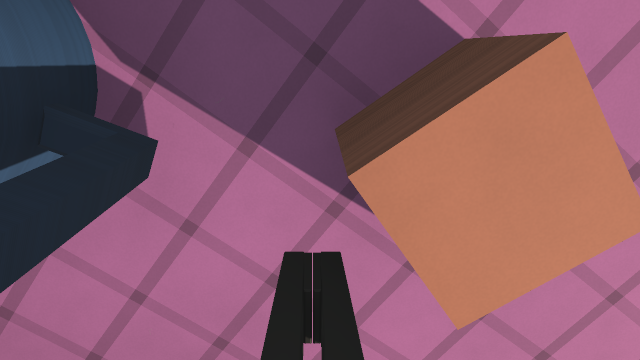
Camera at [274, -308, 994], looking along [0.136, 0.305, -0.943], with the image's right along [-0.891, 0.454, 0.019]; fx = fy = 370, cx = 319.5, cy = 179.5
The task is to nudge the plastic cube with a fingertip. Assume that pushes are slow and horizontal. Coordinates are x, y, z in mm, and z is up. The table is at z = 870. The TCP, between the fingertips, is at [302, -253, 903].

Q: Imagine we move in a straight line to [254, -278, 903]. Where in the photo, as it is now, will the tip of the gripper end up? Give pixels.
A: [439, 125]

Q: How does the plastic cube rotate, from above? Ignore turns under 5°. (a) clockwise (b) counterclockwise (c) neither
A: a

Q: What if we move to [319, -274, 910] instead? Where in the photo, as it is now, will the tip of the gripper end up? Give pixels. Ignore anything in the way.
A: [218, 259]
